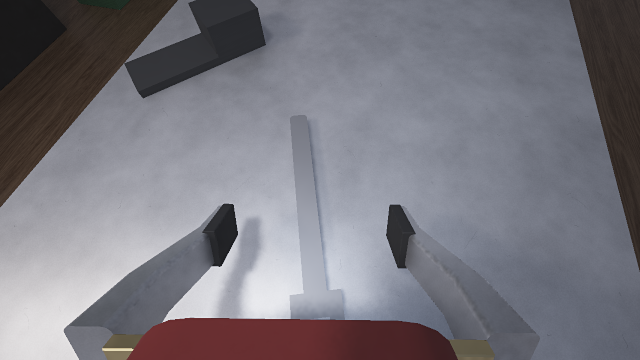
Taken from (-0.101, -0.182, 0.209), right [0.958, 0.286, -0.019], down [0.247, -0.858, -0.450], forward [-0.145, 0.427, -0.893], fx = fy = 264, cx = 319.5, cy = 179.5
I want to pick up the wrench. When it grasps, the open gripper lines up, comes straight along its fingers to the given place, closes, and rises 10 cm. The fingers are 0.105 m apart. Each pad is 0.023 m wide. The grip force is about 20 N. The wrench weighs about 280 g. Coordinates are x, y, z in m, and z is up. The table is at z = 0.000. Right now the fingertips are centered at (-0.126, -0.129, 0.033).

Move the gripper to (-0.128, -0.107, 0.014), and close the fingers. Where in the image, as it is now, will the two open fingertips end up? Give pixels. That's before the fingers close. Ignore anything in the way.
(253, 201) and (385, 202)

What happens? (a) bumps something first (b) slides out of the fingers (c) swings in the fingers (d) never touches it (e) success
e

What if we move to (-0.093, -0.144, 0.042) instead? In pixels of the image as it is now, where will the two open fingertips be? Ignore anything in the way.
(271, 251) and (440, 252)

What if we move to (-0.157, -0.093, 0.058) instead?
(206, 148) and (359, 148)

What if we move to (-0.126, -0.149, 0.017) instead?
(231, 251) and (377, 253)

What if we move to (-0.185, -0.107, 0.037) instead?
(176, 169) and (315, 169)

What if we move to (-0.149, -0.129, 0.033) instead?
(206, 211) and (355, 211)
